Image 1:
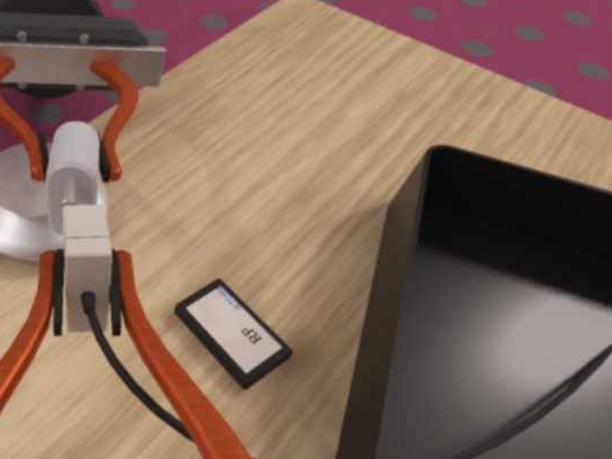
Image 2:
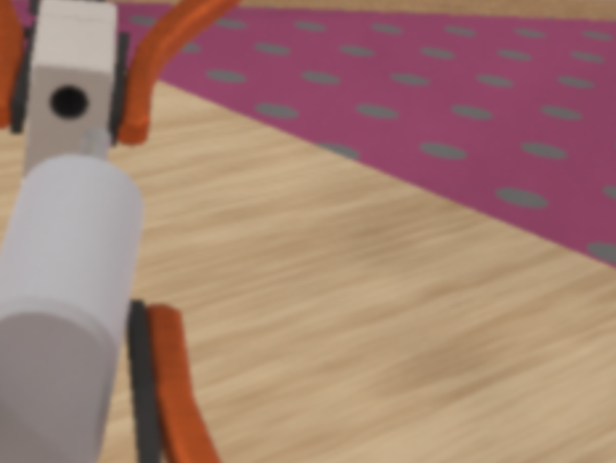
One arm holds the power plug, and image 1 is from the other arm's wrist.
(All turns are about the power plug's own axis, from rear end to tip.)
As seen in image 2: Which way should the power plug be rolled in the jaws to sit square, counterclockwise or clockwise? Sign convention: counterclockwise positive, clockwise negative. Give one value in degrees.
5
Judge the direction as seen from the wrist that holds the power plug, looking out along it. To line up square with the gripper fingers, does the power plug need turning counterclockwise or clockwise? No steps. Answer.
Counterclockwise
